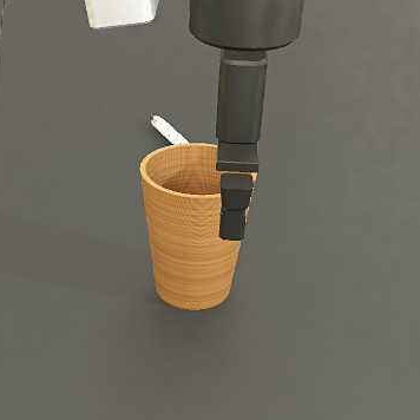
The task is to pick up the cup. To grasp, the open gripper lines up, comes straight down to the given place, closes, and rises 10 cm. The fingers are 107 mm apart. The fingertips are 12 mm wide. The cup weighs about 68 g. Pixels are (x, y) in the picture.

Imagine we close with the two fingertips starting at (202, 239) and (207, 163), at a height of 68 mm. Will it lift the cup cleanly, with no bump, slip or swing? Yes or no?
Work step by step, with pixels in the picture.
Way in: clear.
The fingers overlap it by 29 mm from their tips.
Width at the pads: 72 mm
Once gripped, the pads press on it about 5° from head-on.
Weight: about 68 g
Center of mass: (195, 233), 6 mm horizontally from the middle of where it's gripped
The pads can hold that.
Answer: Yes
